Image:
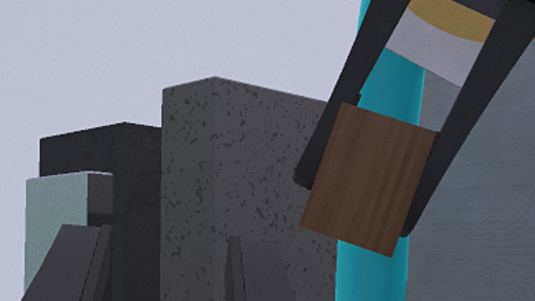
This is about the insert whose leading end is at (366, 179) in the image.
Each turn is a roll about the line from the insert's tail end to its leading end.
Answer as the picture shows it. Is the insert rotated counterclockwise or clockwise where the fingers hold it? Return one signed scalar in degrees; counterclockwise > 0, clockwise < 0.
+8
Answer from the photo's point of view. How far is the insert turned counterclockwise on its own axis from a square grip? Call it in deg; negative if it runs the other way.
+8
